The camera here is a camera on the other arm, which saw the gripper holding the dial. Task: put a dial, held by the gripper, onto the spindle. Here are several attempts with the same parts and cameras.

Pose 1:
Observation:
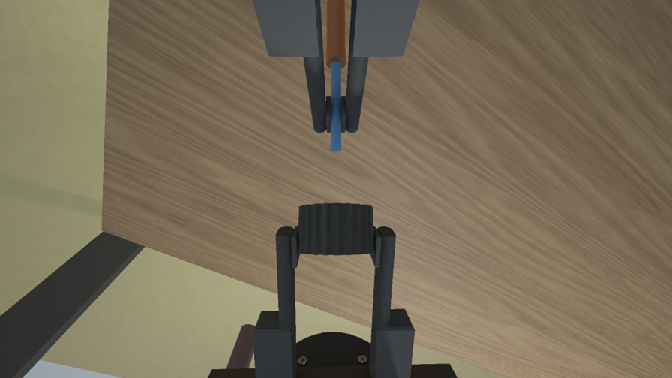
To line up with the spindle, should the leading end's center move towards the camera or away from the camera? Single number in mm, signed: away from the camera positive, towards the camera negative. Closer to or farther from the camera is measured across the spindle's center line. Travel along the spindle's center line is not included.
0.0
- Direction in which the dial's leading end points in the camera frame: [0.00, -0.98, 0.19]
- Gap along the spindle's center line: 27.9 mm

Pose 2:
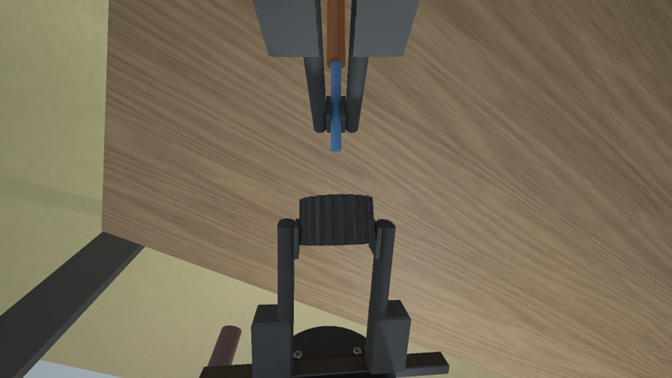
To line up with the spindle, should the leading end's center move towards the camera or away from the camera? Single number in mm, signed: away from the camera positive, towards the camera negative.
0.0
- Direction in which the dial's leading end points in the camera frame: [-0.03, -0.98, 0.18]
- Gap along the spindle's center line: 24.3 mm

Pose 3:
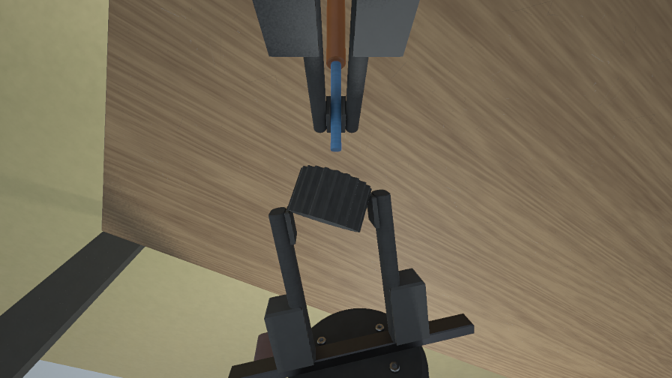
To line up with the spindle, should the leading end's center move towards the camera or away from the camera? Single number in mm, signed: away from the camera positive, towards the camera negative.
2.5
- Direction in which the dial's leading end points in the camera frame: [0.29, -0.94, 0.19]
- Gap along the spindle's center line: 15.5 mm

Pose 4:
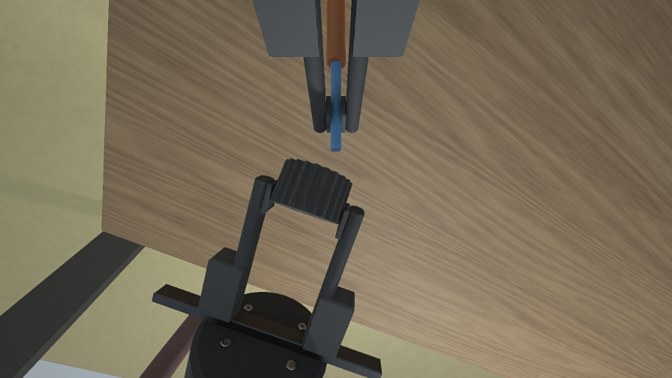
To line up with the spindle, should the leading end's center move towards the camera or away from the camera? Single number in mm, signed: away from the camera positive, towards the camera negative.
-1.3
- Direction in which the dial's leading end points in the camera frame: [0.32, -0.93, 0.17]
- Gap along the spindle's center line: 11.5 mm

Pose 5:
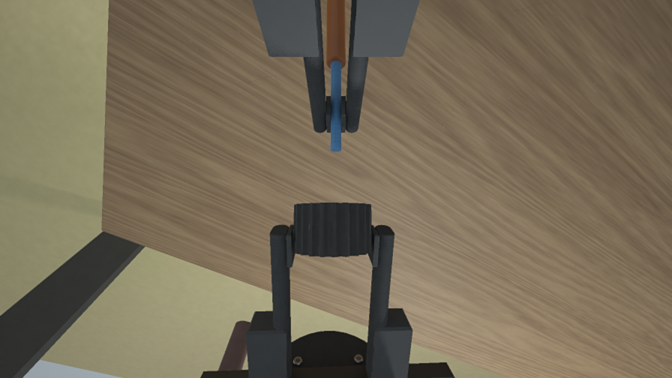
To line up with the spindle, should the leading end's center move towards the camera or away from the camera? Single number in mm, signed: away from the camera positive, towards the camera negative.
4.7
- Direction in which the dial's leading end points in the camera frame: [0.00, -0.99, 0.12]
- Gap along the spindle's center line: 27.2 mm

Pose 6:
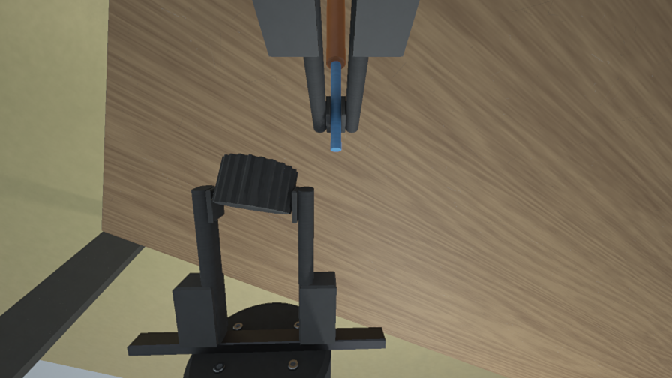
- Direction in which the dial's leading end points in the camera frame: [0.13, -0.97, 0.19]
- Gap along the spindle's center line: 9.2 mm

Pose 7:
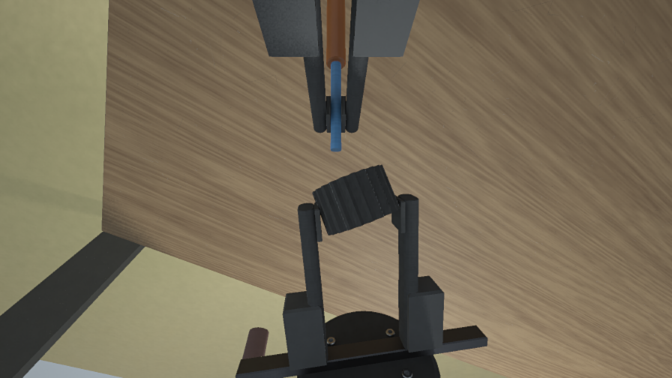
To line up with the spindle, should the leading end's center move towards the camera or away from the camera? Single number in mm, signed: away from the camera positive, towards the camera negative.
4.8
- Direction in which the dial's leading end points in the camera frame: [-0.36, -0.93, 0.09]
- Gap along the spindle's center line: 15.9 mm

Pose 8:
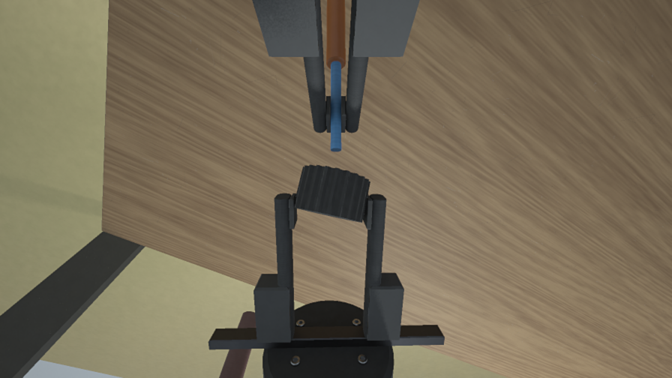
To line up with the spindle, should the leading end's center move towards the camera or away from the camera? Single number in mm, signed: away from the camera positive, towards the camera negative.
-4.2
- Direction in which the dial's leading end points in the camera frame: [0.21, -0.97, 0.14]
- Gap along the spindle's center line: 11.7 mm
